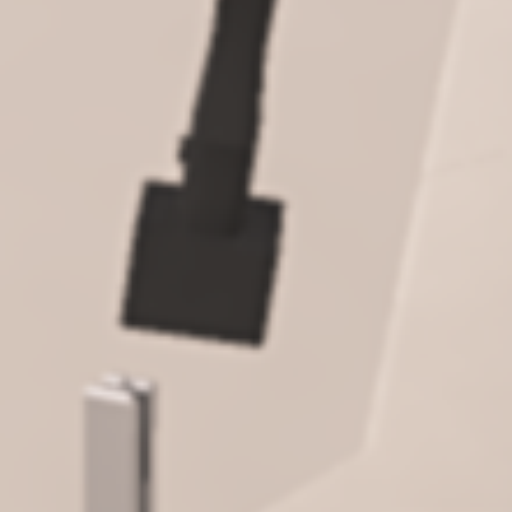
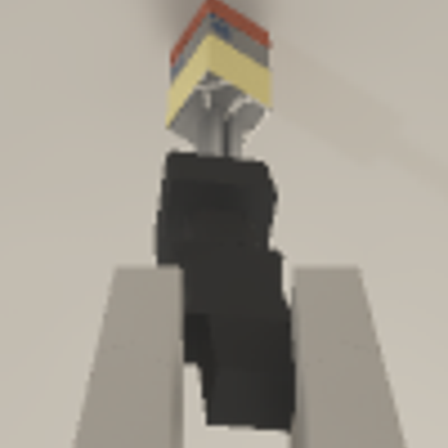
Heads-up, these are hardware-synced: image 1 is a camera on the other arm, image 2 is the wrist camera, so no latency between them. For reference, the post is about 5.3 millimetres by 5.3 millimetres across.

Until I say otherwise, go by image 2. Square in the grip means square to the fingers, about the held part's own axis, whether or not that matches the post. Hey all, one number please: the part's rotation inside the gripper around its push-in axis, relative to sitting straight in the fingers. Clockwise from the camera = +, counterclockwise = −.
9°
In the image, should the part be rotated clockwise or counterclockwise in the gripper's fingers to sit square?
counterclockwise
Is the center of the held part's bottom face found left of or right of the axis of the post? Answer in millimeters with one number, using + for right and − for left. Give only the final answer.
-1.0
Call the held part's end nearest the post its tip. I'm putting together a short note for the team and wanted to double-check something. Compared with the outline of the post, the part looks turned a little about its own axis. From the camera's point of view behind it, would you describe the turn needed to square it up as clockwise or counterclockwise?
Clockwise
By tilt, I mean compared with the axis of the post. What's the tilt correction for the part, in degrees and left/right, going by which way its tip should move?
6° right
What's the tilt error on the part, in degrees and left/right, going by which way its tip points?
6° left
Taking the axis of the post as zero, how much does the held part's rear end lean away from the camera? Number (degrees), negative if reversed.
-7
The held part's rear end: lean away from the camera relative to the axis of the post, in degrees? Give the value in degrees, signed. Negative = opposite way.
-7
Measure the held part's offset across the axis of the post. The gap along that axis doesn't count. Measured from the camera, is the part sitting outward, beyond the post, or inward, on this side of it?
Inward
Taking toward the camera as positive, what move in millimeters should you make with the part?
-7.2 mm
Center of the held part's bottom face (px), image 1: (195, 309)
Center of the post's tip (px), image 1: (121, 383)
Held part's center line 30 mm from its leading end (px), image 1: (241, 25)
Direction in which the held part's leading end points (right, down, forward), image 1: [-0.20, 0.91, 0.35]
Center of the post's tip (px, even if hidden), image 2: (216, 222)
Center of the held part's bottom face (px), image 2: (210, 203)
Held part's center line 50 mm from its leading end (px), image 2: (252, 390)
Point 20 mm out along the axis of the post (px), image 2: (215, 298)
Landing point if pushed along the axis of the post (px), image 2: (210, 177)
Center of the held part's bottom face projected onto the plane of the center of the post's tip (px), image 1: (194, 378)
